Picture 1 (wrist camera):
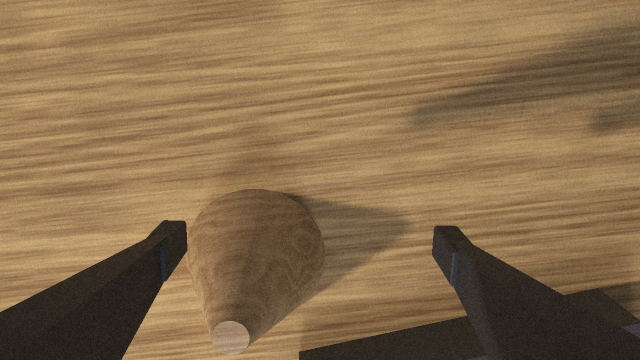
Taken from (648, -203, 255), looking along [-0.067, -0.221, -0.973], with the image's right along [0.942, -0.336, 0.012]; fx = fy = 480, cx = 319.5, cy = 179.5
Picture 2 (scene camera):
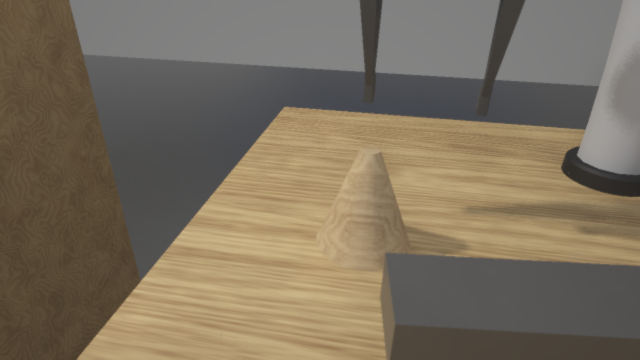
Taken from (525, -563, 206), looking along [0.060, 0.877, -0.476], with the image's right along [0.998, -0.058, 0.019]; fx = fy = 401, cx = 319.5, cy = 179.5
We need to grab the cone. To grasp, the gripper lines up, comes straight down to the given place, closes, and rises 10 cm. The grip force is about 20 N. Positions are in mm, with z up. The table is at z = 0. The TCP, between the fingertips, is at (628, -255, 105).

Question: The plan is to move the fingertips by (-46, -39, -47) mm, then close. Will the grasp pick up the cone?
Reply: Yes.

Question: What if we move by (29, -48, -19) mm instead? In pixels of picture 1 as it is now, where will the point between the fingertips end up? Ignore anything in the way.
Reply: (423, 308)

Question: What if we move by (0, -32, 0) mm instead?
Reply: (342, 321)

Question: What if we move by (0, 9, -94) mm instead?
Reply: (305, 159)

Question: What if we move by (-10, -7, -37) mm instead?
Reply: (294, 228)

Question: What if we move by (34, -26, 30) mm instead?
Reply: (456, 321)

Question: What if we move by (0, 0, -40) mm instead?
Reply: (311, 204)

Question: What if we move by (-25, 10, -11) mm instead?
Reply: (233, 224)

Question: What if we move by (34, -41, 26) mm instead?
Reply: (468, 358)
